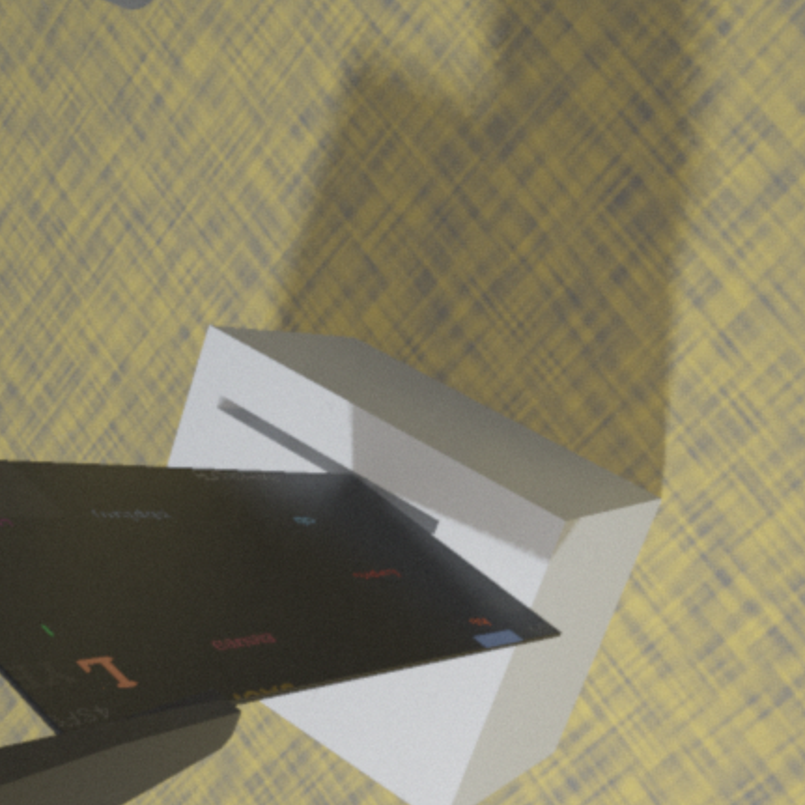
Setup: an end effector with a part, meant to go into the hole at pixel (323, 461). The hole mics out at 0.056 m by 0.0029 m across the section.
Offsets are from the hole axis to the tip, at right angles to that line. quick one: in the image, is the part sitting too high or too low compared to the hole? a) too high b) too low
b
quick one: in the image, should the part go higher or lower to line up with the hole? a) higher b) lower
a
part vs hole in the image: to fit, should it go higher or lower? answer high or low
high
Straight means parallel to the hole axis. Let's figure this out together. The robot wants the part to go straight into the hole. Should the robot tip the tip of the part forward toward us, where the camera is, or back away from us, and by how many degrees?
Back away from us, 3 degrees.
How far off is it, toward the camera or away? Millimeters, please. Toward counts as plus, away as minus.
+27.7 mm
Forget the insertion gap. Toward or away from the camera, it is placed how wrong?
Too much toward the camera
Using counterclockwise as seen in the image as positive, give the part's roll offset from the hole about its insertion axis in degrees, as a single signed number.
-4
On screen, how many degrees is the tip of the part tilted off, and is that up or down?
6°, down
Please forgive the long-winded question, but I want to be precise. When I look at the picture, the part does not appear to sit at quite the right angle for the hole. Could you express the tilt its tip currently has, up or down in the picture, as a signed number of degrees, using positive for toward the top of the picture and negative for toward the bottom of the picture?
-6°
